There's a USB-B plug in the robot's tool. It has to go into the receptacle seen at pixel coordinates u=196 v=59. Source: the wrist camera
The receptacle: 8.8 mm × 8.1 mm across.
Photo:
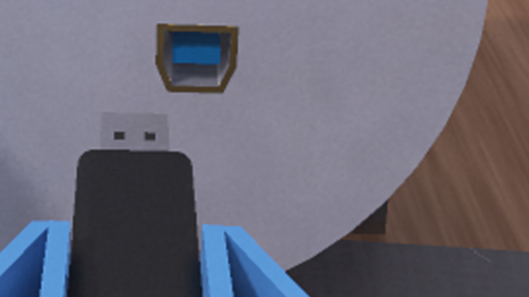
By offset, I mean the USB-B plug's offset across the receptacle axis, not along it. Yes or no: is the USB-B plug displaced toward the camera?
No

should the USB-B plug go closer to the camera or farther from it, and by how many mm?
closer to the camera, 2.4 mm

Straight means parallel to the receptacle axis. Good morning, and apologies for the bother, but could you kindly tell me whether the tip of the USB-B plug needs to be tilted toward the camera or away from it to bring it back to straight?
Toward

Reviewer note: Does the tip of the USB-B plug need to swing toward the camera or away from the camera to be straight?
The tip needs to swing 2.7° toward the camera.

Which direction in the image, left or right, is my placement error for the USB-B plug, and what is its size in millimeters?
Left, 7.9 mm
